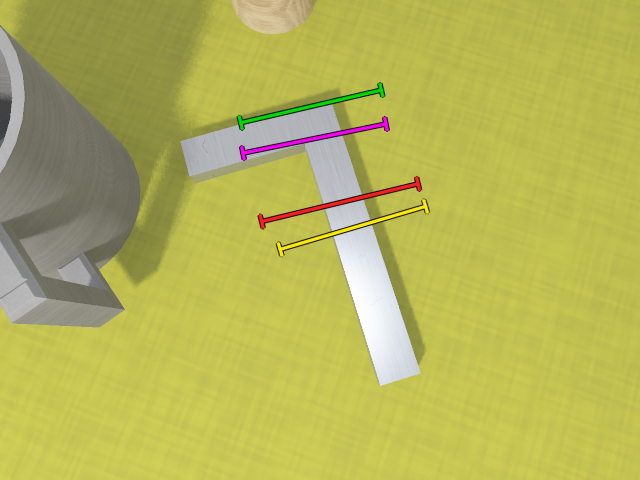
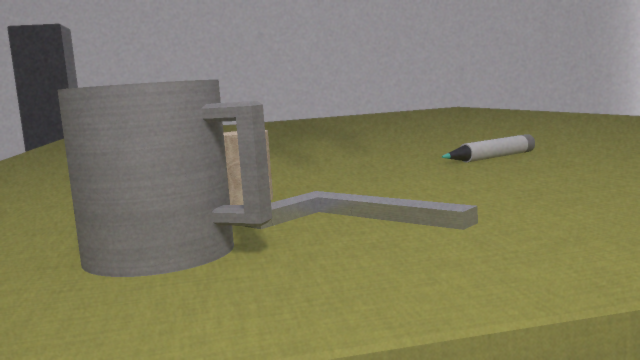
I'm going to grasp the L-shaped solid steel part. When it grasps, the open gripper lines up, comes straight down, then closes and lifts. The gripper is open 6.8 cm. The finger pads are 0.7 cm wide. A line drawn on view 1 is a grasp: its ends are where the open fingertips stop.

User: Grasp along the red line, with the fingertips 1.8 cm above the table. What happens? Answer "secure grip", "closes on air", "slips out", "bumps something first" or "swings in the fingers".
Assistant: closes on air
